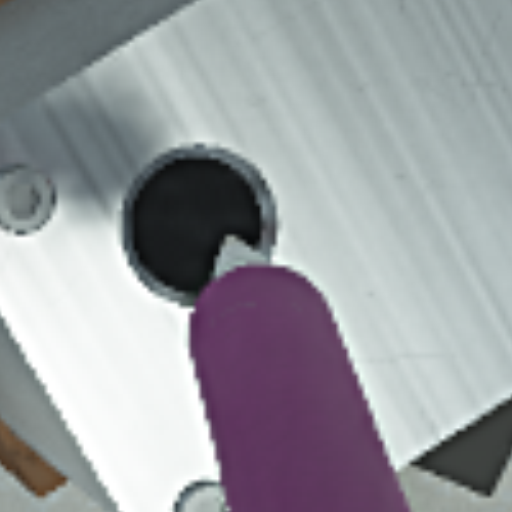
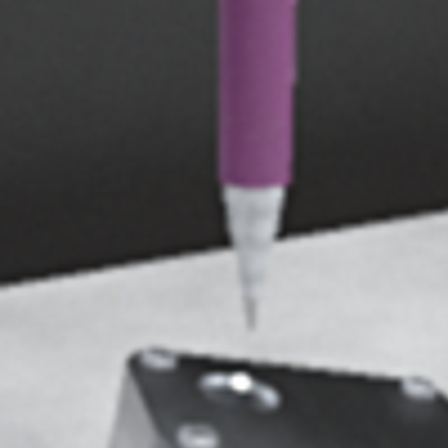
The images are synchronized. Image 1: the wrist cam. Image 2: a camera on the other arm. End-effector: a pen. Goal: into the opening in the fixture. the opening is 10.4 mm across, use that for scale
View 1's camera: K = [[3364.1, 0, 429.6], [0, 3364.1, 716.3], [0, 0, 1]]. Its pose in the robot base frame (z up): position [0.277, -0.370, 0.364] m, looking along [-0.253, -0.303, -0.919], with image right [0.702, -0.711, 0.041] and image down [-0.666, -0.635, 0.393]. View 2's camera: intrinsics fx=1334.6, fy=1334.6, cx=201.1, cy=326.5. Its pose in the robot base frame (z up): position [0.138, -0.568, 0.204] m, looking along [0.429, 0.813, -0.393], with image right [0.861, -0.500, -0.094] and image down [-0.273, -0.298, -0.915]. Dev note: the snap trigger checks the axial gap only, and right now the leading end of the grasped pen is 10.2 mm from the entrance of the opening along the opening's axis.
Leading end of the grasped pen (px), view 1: [231, 242]
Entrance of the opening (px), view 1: [199, 226]
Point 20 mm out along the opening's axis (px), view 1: [269, 256]
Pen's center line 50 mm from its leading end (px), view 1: [302, 465]
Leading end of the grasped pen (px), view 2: [251, 329]
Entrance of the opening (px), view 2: [238, 392]
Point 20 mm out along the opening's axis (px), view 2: [267, 267]
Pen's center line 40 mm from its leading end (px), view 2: [256, 61]
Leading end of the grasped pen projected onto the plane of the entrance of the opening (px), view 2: [236, 392]
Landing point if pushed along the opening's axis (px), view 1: [196, 227]
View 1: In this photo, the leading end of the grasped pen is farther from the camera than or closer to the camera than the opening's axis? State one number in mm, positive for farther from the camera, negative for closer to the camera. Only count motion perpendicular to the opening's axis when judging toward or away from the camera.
0
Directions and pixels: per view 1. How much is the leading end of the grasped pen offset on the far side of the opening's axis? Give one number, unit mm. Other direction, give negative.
0
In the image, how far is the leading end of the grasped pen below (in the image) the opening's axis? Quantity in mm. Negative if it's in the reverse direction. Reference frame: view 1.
0
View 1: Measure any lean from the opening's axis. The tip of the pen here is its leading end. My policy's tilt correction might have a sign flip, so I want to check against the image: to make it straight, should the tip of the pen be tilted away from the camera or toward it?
The tip should be tilted toward the camera.
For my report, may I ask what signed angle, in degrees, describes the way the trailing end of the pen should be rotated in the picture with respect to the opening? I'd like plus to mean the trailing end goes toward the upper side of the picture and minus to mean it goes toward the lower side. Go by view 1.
+12°
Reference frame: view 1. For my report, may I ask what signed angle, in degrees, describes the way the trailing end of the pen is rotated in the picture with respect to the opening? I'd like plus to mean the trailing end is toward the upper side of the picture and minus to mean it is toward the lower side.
-12°
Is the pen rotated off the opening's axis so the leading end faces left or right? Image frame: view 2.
Right
